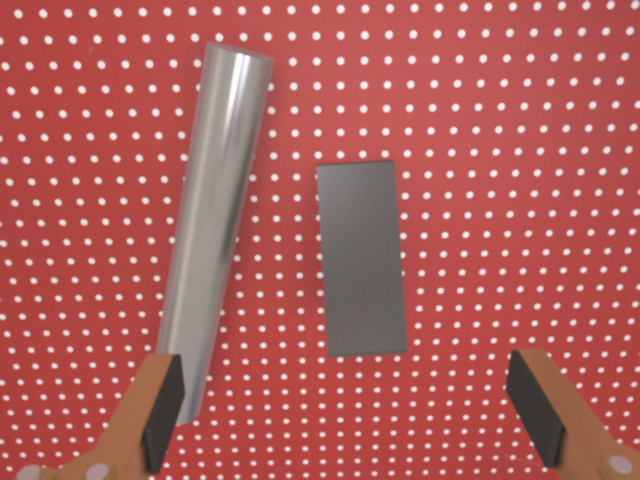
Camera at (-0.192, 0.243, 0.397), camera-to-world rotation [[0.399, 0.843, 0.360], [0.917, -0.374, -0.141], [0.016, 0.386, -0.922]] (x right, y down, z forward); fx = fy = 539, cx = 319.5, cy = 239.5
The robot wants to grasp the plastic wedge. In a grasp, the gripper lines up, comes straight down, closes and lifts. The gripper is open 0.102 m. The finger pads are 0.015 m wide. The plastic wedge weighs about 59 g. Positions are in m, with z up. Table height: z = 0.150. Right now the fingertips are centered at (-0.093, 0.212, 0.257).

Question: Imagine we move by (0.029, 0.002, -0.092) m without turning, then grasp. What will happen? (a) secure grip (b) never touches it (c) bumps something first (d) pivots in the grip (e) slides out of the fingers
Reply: a

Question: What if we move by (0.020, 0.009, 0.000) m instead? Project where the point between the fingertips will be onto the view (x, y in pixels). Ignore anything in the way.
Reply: (394, 409)

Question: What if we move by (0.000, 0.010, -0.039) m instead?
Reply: (364, 300)

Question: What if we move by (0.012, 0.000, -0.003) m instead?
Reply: (359, 393)
